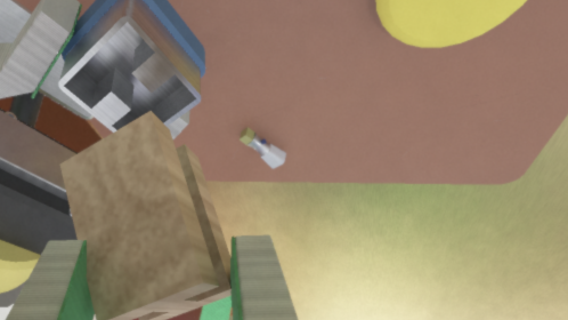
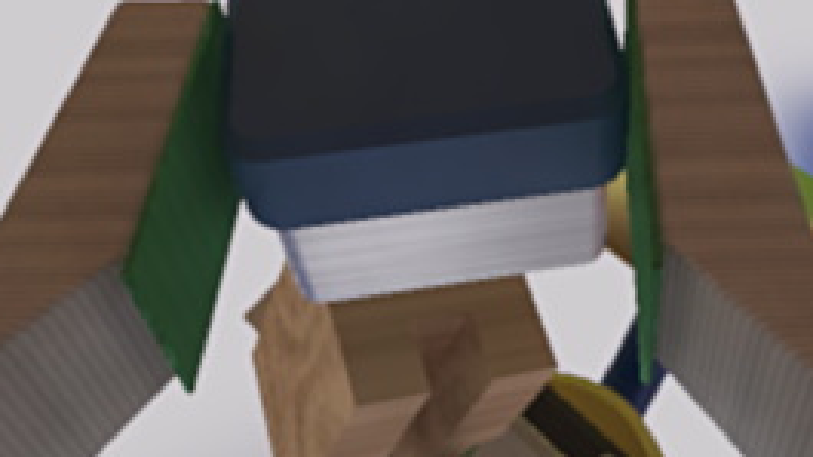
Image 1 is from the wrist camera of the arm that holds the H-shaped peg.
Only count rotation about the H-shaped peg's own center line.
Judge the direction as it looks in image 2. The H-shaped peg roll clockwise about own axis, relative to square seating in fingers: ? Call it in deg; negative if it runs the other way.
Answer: 22.3
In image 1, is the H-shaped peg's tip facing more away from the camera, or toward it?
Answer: away
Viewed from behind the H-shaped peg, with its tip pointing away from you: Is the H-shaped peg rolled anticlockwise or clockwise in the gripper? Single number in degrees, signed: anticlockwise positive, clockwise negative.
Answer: 22.3
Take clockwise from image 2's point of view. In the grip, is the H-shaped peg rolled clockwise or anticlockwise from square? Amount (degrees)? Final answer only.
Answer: clockwise, 22.3 degrees
